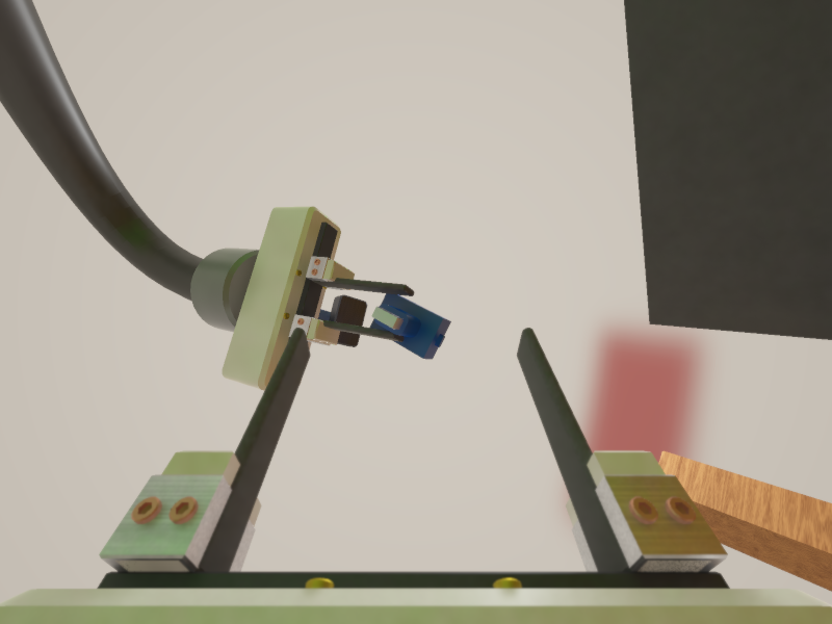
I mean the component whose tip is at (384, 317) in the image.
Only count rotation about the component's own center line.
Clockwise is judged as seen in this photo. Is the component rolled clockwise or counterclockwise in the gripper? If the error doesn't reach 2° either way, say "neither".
clockwise
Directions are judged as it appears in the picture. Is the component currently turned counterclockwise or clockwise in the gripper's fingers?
clockwise
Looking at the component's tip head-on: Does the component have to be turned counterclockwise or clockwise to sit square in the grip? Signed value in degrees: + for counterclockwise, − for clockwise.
18
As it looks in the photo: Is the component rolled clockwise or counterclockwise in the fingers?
clockwise
